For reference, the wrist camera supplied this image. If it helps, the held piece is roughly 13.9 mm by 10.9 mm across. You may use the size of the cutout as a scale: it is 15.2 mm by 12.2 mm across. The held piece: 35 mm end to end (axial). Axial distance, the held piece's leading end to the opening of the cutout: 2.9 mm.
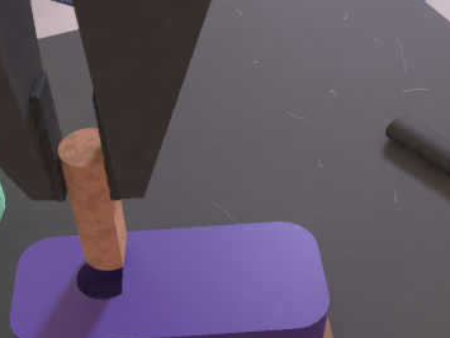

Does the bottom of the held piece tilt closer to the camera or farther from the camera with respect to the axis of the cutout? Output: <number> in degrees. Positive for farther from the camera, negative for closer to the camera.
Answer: -1

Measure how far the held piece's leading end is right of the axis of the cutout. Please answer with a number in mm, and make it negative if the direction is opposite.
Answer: 2.7

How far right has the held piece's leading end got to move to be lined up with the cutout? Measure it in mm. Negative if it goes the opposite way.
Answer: -2.7

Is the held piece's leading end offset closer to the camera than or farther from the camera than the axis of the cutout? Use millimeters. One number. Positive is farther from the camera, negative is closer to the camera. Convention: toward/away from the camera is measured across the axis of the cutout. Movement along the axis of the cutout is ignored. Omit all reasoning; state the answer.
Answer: 6.1

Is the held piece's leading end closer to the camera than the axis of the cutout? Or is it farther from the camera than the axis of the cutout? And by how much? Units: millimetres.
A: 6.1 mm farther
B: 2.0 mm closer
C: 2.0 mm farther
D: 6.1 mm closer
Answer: A
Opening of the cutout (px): (105, 276)
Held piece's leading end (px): (110, 250)
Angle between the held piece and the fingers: 0 deg
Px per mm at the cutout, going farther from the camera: 2.9
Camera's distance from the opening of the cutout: 17.9 cm
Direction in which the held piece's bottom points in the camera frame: [0.05, 0.65, 0.76]
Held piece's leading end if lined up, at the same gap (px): (103, 269)
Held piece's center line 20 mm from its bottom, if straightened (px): (99, 195)
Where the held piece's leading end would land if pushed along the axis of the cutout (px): (111, 257)
